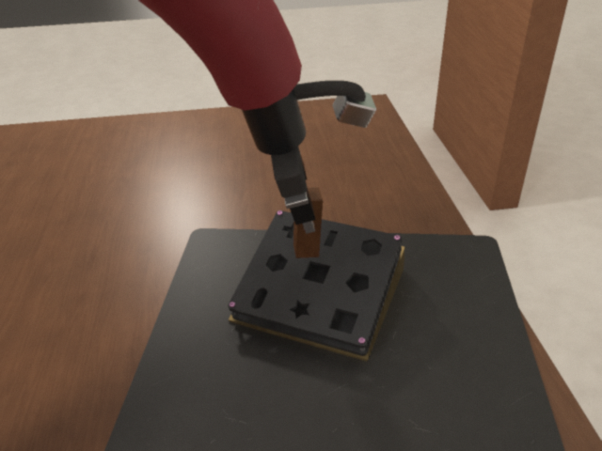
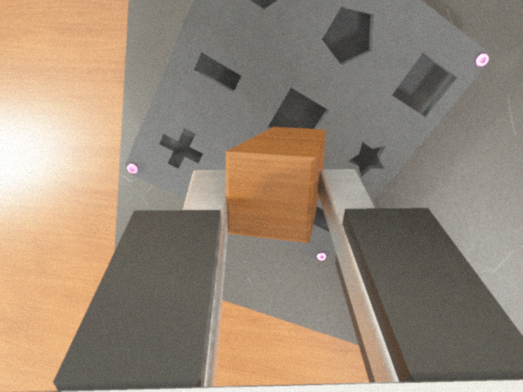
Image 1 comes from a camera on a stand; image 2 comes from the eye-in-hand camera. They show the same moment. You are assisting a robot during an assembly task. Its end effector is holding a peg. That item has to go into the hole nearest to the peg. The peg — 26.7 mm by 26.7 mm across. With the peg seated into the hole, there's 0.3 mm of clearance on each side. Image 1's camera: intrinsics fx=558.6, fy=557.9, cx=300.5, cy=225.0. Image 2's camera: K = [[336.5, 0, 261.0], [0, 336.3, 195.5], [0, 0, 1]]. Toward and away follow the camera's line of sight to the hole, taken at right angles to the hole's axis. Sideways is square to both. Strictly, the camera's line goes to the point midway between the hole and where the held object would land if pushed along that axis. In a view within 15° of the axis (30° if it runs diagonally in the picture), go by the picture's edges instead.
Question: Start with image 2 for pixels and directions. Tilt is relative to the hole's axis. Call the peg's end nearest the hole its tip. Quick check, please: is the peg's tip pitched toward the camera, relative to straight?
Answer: No
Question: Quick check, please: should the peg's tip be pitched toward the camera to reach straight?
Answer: Yes
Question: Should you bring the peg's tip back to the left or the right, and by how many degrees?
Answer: The left, 8°
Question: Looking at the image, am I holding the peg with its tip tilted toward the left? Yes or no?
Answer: No
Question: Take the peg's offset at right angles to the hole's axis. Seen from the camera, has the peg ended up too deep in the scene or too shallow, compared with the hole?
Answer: Too deep
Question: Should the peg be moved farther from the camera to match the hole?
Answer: No
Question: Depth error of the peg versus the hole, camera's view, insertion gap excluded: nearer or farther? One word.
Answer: farther
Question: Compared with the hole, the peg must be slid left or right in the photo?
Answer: Right
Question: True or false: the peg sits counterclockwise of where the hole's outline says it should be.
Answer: True.
